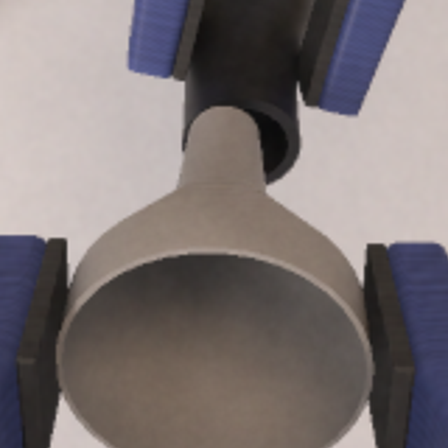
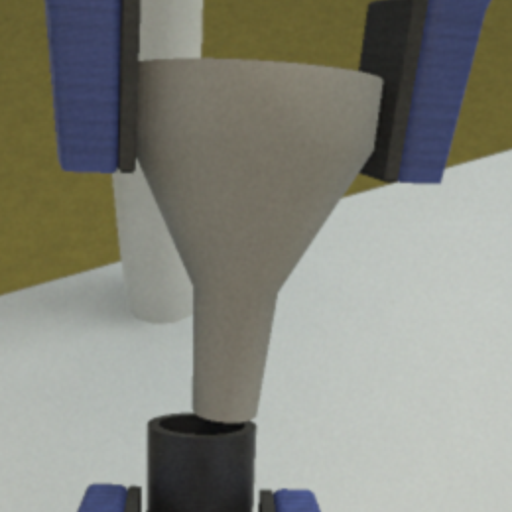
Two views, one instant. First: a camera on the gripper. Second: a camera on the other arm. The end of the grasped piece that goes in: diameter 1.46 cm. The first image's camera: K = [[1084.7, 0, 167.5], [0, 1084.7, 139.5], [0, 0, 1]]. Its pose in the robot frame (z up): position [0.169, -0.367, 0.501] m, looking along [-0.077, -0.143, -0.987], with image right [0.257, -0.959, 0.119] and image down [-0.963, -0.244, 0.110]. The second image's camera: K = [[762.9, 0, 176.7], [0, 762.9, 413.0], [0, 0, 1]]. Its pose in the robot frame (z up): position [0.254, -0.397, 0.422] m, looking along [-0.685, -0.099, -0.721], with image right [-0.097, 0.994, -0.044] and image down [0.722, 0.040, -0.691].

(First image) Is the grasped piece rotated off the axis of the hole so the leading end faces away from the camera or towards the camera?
away

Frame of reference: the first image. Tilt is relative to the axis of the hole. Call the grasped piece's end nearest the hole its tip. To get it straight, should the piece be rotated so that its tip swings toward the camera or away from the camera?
Toward the camera

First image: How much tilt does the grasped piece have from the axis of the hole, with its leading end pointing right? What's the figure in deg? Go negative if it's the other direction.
1

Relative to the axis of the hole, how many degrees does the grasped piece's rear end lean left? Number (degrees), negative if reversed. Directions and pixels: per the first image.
1

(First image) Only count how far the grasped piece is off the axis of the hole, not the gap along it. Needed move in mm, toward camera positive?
-4.9 mm
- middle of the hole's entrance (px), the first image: [241, 145]
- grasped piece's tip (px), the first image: [224, 136]
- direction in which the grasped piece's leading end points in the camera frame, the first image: [0.07, -0.53, 0.84]
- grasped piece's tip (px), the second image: [224, 411]
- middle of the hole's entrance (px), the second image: [201, 424]
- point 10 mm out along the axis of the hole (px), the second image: [203, 371]
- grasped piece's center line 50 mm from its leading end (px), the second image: [250, 114]
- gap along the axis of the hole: 3.5 mm
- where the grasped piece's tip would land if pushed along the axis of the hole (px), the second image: [224, 430]
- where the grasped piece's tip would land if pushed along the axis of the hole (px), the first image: [224, 123]

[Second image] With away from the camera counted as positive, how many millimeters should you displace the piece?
4.0 mm

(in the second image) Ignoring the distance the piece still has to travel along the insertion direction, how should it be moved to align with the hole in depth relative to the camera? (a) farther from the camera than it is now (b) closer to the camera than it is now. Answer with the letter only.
a
